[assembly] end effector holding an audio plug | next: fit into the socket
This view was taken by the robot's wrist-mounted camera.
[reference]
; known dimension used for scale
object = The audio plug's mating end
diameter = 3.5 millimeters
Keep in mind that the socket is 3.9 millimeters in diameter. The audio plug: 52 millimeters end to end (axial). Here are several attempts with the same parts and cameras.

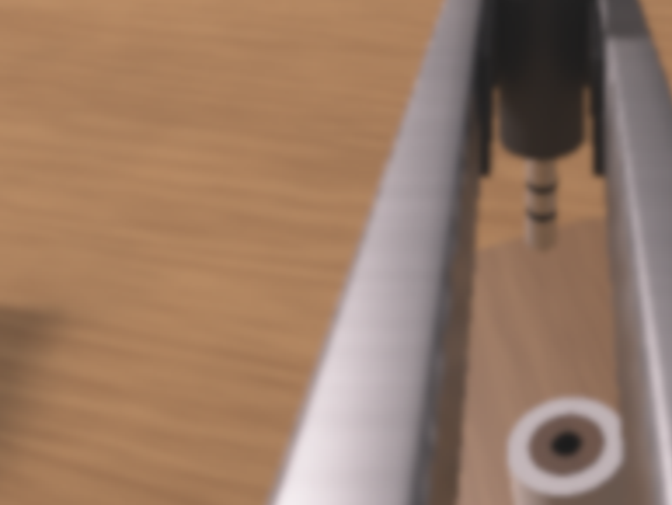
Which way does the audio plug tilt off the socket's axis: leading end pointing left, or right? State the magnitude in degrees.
7° left
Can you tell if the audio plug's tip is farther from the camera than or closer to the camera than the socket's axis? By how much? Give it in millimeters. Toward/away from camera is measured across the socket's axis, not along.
1 mm farther
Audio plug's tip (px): x=542, y=244

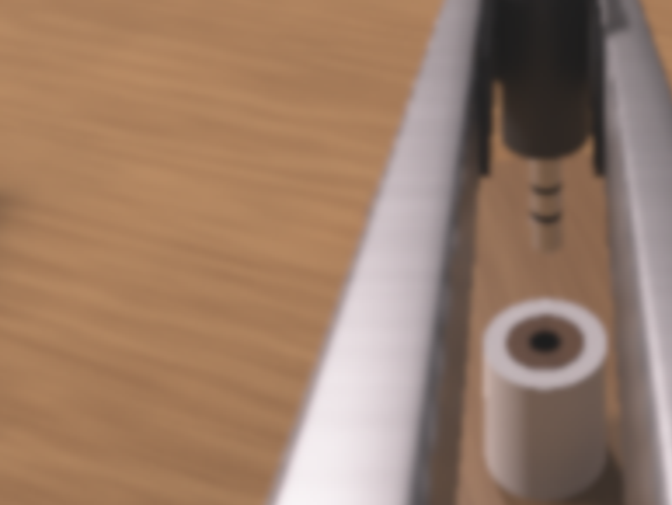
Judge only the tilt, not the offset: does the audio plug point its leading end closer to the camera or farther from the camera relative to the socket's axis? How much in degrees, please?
1° closer
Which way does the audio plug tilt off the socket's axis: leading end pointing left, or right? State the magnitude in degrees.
1° right
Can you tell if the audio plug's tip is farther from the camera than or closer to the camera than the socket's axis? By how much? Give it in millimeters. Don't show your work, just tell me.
1 mm farther
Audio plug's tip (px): x=548, y=247

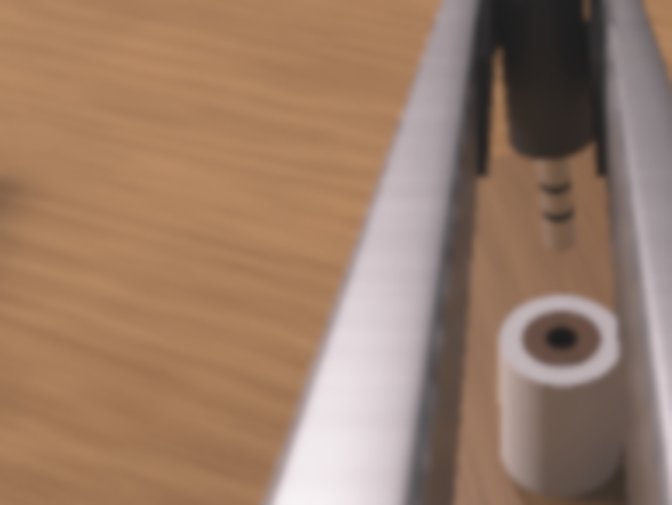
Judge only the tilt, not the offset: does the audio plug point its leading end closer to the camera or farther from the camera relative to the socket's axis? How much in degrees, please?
0°
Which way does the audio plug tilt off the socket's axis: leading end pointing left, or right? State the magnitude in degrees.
5° right
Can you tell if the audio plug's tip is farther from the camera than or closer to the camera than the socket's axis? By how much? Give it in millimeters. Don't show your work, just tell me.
1 mm farther
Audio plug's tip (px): x=561, y=245

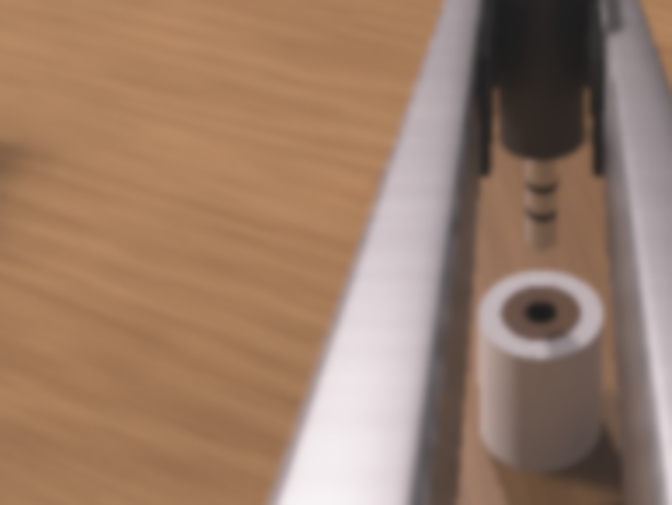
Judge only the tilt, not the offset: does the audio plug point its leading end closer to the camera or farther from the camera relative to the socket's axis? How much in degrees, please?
0°
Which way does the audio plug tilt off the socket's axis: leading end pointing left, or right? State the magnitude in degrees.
0°
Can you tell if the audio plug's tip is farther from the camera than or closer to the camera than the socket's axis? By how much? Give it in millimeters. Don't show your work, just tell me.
2 mm farther
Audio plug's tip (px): x=542, y=244
